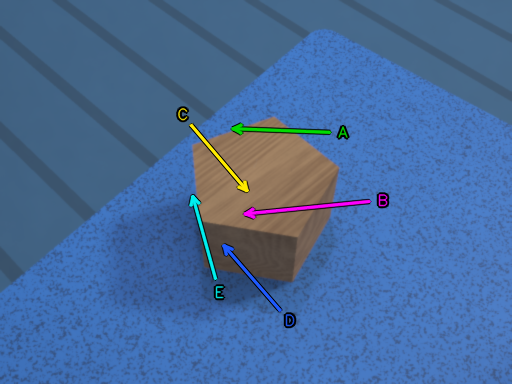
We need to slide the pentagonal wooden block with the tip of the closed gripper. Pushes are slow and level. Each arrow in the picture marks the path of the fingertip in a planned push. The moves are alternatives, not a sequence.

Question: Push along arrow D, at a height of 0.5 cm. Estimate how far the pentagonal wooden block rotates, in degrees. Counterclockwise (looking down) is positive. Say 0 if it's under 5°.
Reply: -25

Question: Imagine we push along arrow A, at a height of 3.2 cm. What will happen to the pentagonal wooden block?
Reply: It slides, and turns counterclockwise by about 30° (seen from above).

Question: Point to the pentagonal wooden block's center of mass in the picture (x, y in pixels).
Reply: (259, 200)
